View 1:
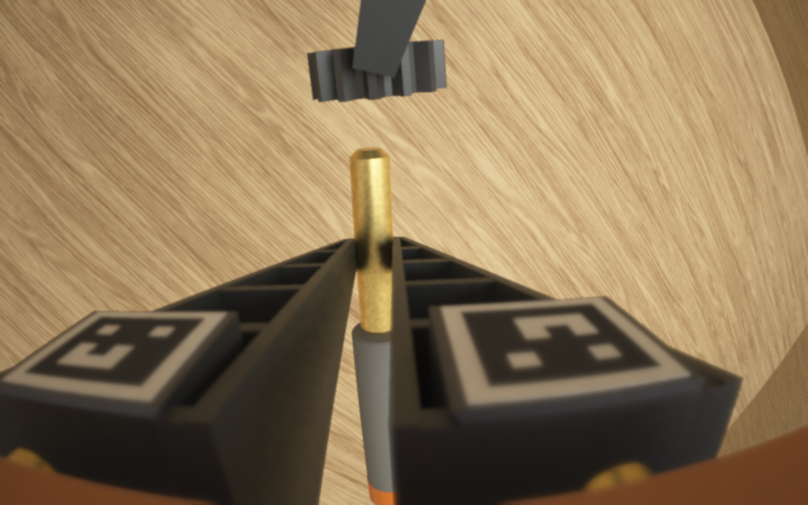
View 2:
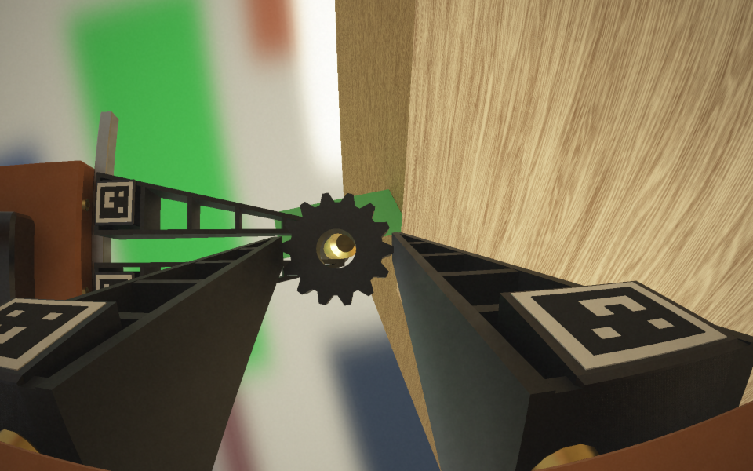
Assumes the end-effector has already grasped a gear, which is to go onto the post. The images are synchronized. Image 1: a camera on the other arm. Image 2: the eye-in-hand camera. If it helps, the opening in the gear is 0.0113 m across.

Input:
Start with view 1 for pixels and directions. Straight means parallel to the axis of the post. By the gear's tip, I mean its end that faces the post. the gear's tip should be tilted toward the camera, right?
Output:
yes

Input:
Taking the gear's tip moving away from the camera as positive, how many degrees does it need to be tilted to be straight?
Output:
-7.3°

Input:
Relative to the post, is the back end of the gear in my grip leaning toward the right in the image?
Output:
No

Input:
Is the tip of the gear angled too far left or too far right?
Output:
Too far right

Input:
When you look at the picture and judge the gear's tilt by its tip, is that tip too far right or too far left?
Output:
The tip is too far right.

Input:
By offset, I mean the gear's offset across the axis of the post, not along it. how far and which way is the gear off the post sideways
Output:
3.2 mm right

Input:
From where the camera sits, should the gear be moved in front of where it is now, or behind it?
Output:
behind

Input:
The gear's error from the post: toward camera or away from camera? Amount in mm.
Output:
Toward camera, 4.0 mm.
